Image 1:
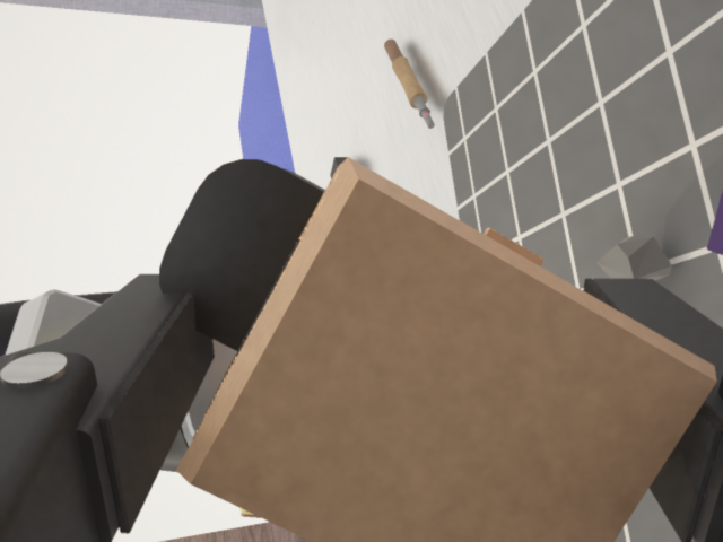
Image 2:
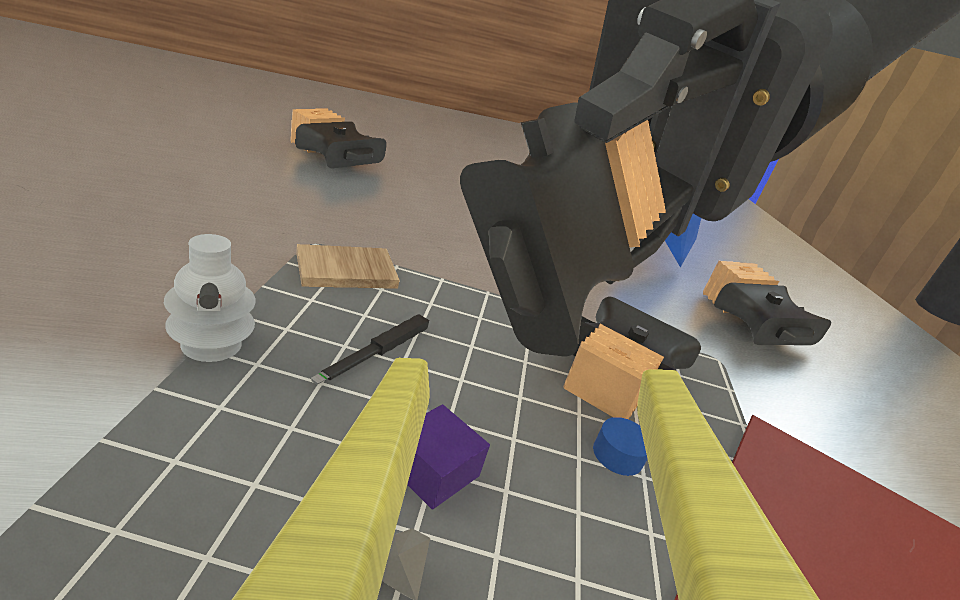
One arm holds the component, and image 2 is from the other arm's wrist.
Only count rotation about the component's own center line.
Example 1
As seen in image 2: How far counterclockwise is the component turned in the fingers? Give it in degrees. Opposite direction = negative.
29

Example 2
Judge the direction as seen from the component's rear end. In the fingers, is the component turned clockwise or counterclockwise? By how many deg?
clockwise, 29°
